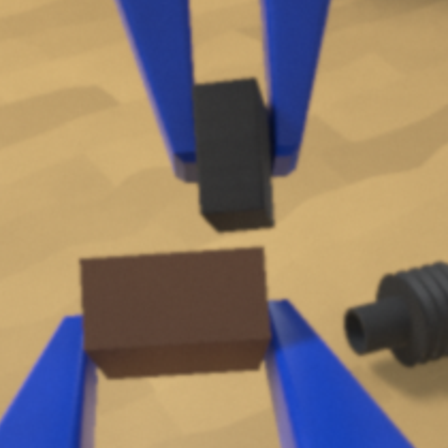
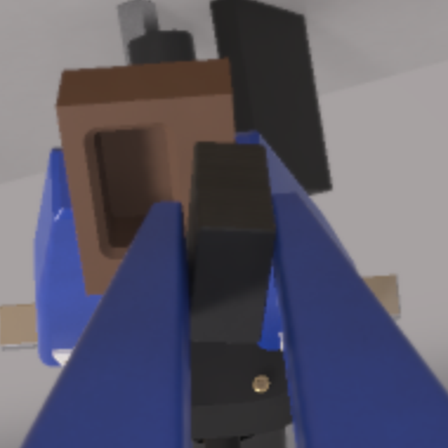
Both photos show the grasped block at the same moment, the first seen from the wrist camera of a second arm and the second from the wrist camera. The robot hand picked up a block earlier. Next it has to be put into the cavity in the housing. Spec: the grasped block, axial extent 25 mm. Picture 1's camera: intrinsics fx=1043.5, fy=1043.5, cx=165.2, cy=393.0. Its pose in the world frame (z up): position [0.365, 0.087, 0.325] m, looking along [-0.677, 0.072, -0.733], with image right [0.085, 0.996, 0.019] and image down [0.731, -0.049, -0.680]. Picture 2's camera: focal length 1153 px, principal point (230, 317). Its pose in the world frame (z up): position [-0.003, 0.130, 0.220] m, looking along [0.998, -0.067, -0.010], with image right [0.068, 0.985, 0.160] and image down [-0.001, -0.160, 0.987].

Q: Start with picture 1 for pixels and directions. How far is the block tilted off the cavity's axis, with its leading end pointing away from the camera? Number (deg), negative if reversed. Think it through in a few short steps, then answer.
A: Leading end at (239, 222)
20 mm back along its center line: (232, 121)
If it were straight, that would be at (232, 124)
The difference has a component of 4.0 px towards the camera
At about 1.86 px/mm, that's 4.0 / 1.86 = 2.2 mm
Its rear end leans asin(2.2 / 20) = 6° that way, so its leading end points away from the camera
Final answer: 6

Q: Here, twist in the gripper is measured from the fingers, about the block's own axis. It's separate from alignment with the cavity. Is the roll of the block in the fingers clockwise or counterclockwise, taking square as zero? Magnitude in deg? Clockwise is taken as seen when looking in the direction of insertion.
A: clockwise, 8°

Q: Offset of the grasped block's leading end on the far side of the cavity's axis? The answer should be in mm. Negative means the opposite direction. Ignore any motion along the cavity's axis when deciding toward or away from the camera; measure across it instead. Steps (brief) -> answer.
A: Picture 1: leading end at (239, 222), cavity at (158, 281)
Picture 2: leading end at (224, 199), cavity at (136, 194)
Let g be the gap along the axis, d the offset away from picture 1's camera, and s the offset to the right in picture 1
s ≈ 16.5 mm
In picture 1 it looks 10.8 mm out along the axis: 0.98 g - 0.22 d + 0.01 s = 10.8
In picture 2 it looks 0.0 mm out along the axis: 0.5 g - 0.86 d - 0.13 s = 0.0
Solving: g = 11.8 mm, d = 4.4 mm
Final answer: 4.4

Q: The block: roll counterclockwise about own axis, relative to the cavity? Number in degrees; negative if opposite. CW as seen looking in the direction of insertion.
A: -8

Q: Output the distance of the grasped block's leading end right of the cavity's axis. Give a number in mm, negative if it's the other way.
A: 16.5

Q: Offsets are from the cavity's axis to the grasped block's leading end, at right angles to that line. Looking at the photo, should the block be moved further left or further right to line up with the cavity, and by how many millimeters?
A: Further left, 16.5 mm

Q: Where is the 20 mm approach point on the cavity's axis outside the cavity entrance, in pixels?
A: (152, 181)

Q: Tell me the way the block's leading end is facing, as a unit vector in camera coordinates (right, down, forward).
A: [0.06, 1.00, -0.01]

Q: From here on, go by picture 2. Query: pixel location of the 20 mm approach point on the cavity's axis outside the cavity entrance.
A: (133, 250)

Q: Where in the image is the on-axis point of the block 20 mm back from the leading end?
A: (229, 270)

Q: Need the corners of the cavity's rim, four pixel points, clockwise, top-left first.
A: (92, 136), (165, 130), (177, 248), (109, 253)

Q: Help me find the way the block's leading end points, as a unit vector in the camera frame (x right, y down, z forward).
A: [-0.05, -0.67, 0.74]

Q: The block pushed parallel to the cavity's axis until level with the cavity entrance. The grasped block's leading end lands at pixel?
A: (221, 167)

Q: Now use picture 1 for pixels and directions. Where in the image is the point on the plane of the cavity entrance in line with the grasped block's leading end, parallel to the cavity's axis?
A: (243, 280)
